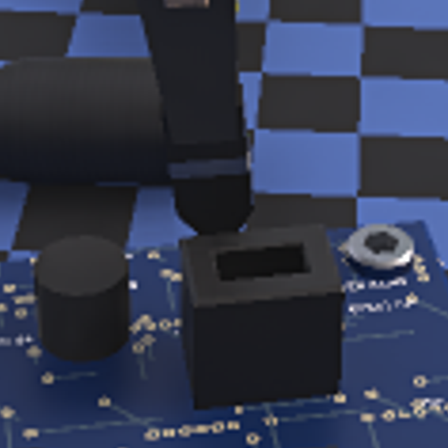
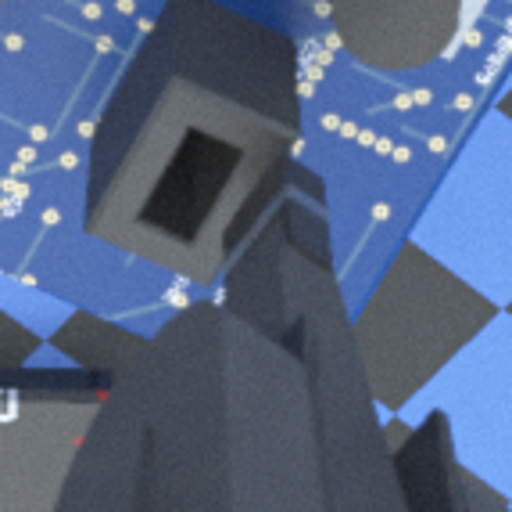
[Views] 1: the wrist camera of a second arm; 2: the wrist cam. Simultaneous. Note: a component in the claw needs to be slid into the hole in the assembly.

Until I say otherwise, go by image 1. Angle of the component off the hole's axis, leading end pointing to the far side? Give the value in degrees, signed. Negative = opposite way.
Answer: 3.7
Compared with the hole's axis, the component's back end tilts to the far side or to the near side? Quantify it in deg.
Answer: near side, 3.7 deg
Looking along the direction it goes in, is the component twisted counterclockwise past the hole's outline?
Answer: No.
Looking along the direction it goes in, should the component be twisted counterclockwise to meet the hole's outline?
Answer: Yes.
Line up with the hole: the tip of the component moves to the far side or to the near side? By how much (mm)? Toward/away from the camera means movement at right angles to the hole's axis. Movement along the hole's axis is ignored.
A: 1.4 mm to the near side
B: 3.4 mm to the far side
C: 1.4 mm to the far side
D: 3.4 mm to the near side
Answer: D
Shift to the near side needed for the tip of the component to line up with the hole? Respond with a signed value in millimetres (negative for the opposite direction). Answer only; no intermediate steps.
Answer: 3.4
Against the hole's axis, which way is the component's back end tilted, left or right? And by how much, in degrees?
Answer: left, 5.2 deg
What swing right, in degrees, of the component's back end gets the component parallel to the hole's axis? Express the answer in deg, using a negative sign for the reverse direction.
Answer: 5.2
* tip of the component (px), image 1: (218, 228)
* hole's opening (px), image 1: (260, 260)
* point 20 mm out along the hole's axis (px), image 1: (263, 42)
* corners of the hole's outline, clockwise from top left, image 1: (213, 250), (300, 241), (308, 270), (220, 279)
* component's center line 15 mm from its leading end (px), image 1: (199, 77)
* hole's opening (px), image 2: (191, 186)
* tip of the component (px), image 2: (271, 182)
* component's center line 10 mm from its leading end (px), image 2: (276, 267)
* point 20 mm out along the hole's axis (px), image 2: (187, 411)
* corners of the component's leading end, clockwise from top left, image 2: (277, 154), (297, 168), (266, 209), (246, 195)
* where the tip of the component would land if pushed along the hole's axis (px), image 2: (271, 176)
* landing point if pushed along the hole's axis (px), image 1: (218, 233)
